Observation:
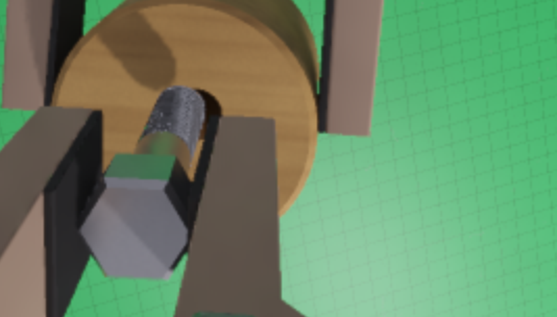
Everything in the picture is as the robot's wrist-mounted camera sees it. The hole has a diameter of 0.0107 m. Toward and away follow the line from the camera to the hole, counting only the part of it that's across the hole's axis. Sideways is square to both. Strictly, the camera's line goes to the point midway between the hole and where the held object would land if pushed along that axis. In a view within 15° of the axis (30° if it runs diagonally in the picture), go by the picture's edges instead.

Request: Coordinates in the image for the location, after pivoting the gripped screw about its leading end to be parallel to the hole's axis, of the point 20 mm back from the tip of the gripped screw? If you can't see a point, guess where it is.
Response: (161, 144)
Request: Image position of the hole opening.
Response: (195, 114)
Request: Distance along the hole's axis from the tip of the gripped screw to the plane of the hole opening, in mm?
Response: 4 mm
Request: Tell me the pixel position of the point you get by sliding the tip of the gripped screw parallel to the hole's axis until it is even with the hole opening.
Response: (183, 102)
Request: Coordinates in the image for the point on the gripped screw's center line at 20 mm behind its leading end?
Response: (164, 151)
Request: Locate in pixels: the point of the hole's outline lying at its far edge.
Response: (184, 137)
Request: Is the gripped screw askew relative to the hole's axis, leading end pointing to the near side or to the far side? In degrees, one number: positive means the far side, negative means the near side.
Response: -2
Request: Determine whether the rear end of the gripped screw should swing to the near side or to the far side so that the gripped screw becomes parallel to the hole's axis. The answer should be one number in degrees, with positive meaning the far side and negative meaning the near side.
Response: -2
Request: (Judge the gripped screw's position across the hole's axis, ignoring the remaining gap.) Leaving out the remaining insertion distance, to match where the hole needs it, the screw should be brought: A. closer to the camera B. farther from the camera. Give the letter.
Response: B
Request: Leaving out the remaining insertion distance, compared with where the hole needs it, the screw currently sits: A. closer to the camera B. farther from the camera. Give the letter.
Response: A
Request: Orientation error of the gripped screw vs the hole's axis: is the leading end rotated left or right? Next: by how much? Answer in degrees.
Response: 3 degrees left
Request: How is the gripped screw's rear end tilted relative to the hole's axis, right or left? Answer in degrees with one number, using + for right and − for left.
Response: 3
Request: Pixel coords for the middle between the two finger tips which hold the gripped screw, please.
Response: (155, 172)
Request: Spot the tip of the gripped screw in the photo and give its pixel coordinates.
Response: (180, 108)
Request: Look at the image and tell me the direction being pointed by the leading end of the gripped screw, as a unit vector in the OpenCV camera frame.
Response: [0.05, -0.22, 0.97]
